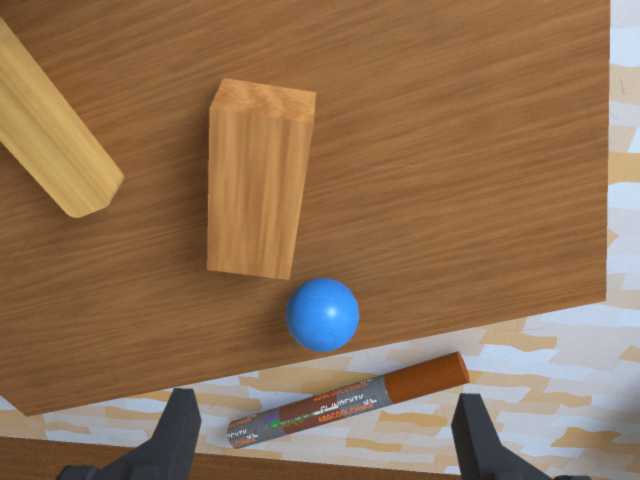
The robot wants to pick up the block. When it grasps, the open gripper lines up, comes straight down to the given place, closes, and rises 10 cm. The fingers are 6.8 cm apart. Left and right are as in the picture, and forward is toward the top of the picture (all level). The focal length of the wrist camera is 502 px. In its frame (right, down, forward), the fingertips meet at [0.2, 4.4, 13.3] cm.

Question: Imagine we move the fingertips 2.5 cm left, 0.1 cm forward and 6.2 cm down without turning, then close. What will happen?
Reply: The fingers miss it, and close on air.
